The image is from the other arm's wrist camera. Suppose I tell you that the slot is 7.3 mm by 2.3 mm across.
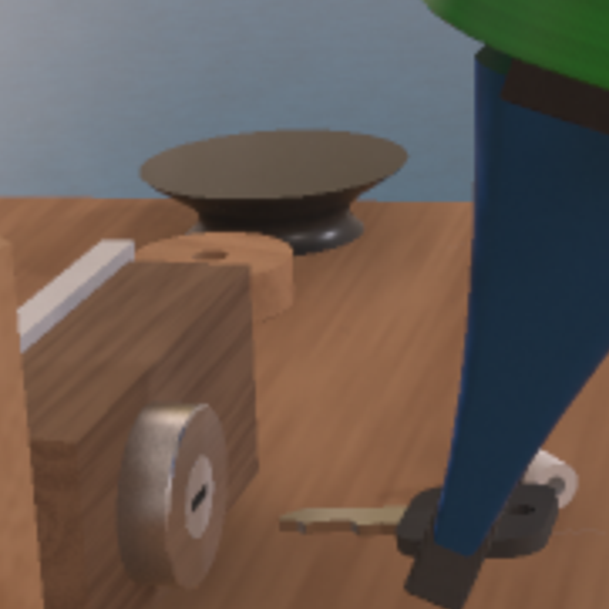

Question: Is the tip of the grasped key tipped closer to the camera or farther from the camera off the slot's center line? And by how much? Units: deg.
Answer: farther, 2 deg
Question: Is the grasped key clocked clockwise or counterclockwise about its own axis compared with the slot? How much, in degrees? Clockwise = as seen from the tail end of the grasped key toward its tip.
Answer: Hard to tell from this view: probably between 19 deg clockwise and 16 deg counterclockwise. A closer look or another angle would help.
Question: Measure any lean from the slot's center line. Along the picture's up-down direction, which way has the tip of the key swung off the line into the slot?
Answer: Downward
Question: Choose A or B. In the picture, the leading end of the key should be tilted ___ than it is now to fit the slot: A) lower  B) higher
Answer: B
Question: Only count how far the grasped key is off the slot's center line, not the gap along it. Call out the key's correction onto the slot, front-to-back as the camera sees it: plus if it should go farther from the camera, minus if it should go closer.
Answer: -9.6 mm
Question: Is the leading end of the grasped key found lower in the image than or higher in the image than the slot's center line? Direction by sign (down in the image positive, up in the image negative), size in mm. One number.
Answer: 2.8
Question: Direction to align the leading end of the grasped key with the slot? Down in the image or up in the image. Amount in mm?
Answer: up, 2.8 mm
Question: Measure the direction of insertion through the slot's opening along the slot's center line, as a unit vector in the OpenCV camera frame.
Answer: [-0.88, -0.07, 0.47]
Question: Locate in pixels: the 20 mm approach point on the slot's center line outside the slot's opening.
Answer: x=326, y=510
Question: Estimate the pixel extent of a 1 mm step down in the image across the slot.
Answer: 6.4
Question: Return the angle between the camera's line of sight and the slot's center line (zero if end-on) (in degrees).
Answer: 72 deg
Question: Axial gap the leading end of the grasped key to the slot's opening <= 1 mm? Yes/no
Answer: no
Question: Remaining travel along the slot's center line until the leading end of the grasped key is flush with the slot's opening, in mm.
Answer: 10.6 mm
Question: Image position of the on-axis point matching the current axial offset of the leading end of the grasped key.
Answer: x=265, y=504
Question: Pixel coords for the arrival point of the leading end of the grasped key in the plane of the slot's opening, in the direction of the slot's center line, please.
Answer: x=216, y=516
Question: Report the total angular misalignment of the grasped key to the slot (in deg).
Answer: 7 deg
